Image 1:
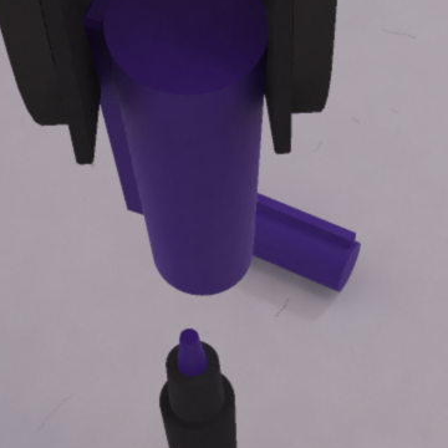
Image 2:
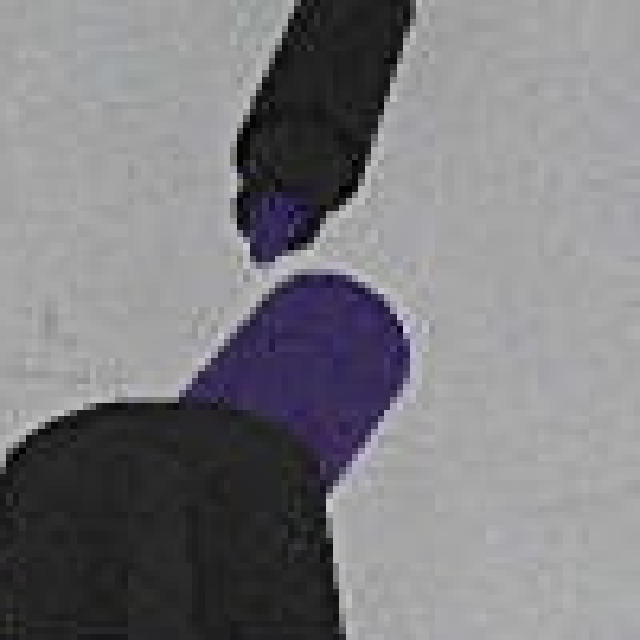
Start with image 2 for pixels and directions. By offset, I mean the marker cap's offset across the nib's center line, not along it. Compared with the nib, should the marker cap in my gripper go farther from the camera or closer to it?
It should go closer to the camera.
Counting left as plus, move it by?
8.4 mm
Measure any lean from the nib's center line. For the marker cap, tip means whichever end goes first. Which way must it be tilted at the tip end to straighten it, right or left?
left
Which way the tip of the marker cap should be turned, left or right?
It should be turned to the left.
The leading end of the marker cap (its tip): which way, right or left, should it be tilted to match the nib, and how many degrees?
Left, 12°
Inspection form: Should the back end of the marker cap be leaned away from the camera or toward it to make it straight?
The back end should be leaned 4° toward the camera.
